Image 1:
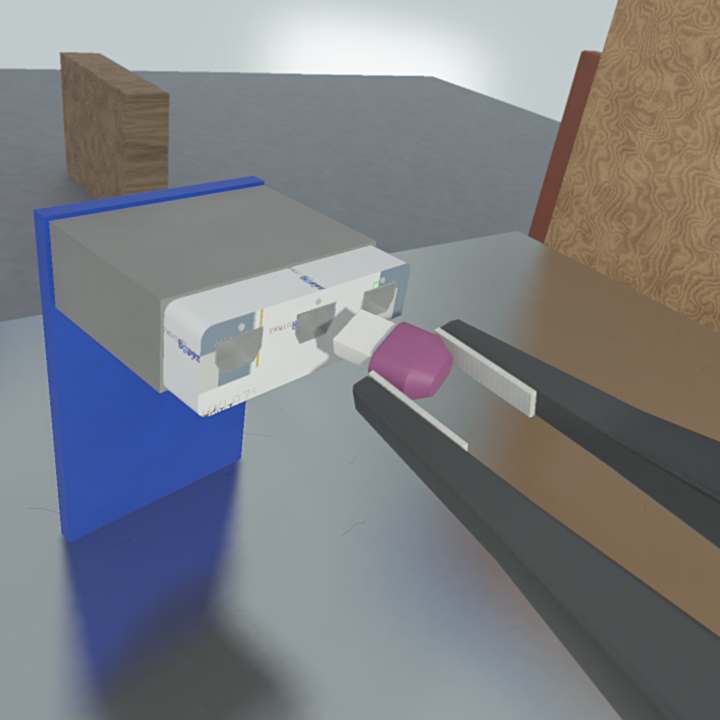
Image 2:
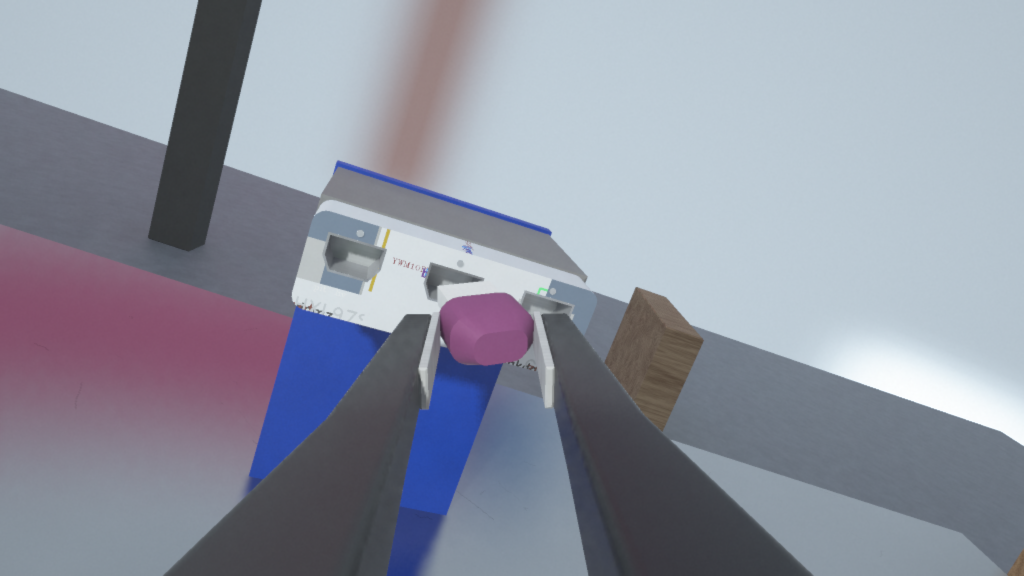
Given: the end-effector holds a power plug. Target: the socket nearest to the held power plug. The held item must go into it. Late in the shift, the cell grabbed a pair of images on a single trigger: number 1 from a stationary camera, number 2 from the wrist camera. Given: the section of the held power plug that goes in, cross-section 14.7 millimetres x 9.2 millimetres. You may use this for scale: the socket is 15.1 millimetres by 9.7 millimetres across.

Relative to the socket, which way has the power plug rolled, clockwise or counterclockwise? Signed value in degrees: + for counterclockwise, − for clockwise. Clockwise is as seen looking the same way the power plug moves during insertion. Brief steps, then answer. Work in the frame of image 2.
Across its tip, its midline runs from (437, 301) to (489, 295)
Matched to the socket, that would run from (438, 293) to (487, 303)
So it's rolled about 19° counterclockwise
Final answer: 19
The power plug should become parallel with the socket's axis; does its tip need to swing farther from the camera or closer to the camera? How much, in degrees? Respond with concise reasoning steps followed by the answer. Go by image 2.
Tip at (463, 298)
30 mm back along its center line: (499, 344)
If it were straight, that would be at (475, 339)
The difference has a component of 12.5 px farther from the camera
At about 3.92 px/mm, that's 12.5 / 3.92 = 3.2 mm
Its back end leans asin(3.2 / 30) = 6° that way, so its tip points closer to the camera
Final answer: Farther, 6°
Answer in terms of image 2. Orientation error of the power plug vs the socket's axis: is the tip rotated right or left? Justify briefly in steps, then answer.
Tip at (463, 298)
30 mm back along its center line: (499, 344)
If it were straight, that would be at (475, 339)
The difference has a component of 21.5 px right
At about 4.27 px/mm, that's 21.5 / 4.27 = 5.0 mm
Its back end leans asin(5.0 / 30) = 10° that way, so its tip points left
Final answer: Left
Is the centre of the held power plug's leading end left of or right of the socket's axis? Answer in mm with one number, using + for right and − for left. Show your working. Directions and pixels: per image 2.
Tip at (463, 298), socket at (451, 287)
Gap along the axis ≈ 11.5 mm
Pushed straight in, it lands at (460, 286)
Its miss has a component of 8.2 px right
Scale that way ≈ 3.45 px/mm
Offset = 8.2 / 3.45 = 2.4 mm
Final answer: 2.4
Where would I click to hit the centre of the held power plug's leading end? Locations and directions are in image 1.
(347, 334)
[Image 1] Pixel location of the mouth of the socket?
(315, 323)
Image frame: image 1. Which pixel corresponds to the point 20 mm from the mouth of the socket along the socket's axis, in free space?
(362, 352)
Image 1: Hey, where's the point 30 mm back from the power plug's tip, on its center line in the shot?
(436, 374)
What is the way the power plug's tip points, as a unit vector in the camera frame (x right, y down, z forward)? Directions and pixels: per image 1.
[-0.84, -0.38, 0.38]
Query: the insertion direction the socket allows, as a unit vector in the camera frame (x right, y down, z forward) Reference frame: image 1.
[-0.72, -0.45, 0.53]
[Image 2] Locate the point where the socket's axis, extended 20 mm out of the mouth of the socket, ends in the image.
(457, 310)
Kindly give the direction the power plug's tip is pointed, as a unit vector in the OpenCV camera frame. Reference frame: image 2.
[-0.34, -0.36, 0.87]
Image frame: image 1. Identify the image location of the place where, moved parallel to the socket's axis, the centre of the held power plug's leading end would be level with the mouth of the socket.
(320, 318)
